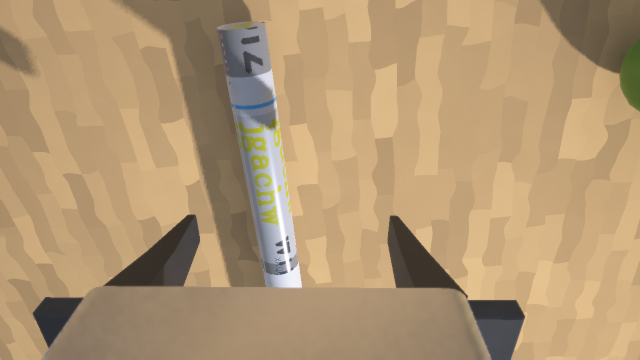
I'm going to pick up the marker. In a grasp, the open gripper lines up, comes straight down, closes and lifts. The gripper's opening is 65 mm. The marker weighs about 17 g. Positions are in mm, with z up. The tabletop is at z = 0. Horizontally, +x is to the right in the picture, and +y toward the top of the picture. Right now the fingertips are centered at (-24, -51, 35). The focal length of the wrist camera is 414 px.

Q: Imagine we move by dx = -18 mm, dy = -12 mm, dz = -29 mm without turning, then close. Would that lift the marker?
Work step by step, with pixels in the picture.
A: Open fingertips: (178, 210) and (334, 210)
Their height above the table: 6 mm
Way in: clear.
The fingers overlap it by 10 mm from their tips.
Width at the pads: 15 mm
Once gripped, the pads press on it head-on.
Weight: about 17 g
Center of mass: (270, 206), 3 mm horizontally from the middle of where it's gripped
The pads can hold that.
Answer: Yes

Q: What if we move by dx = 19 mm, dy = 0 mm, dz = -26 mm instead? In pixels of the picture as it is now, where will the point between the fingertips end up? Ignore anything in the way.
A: (345, 190)

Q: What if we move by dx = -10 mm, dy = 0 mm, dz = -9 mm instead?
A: (268, 212)

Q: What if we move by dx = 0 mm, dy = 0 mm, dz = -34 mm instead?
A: (298, 180)
